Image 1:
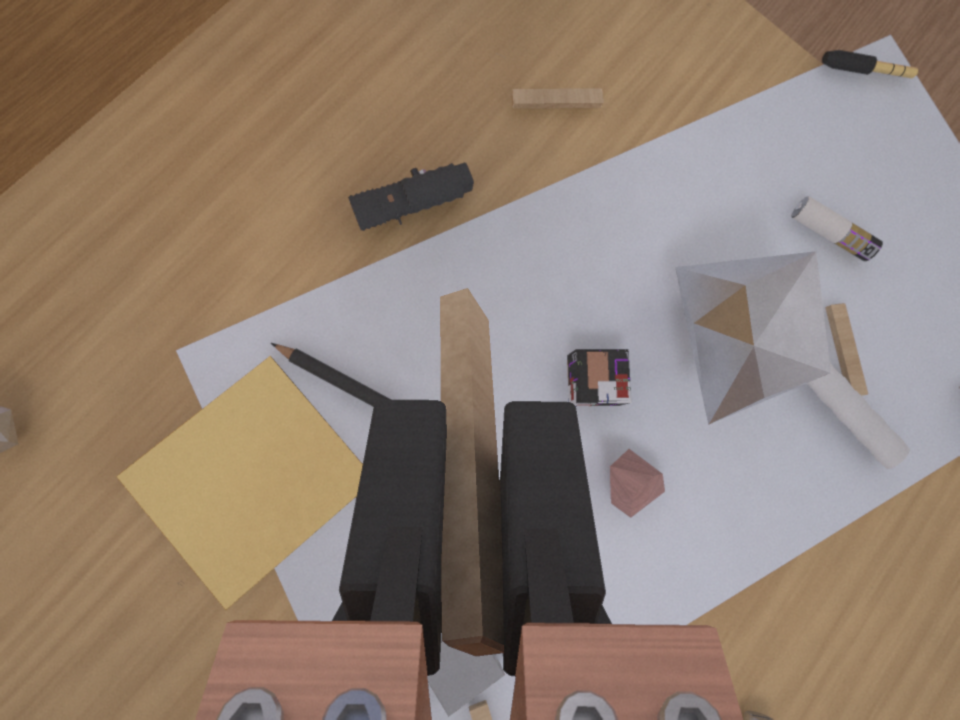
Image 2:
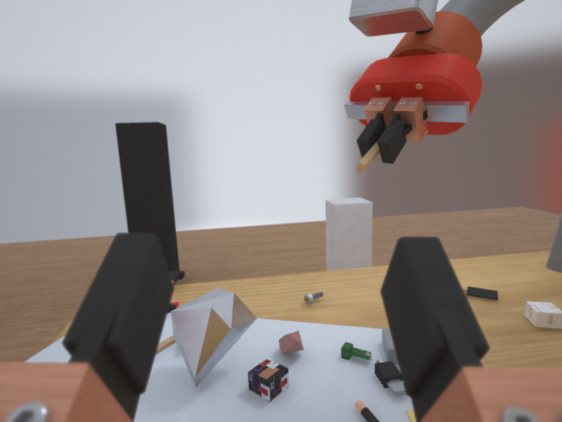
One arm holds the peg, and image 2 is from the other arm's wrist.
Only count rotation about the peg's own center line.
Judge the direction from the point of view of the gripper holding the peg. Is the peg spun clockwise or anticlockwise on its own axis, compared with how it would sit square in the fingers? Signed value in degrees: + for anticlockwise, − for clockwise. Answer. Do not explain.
23
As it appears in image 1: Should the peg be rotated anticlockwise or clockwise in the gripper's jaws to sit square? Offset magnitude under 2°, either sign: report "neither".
Clockwise
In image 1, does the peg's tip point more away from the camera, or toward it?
Away
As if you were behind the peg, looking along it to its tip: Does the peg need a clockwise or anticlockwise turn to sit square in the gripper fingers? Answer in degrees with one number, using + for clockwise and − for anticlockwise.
23
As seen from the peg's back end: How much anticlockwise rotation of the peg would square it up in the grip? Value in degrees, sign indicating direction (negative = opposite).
-23
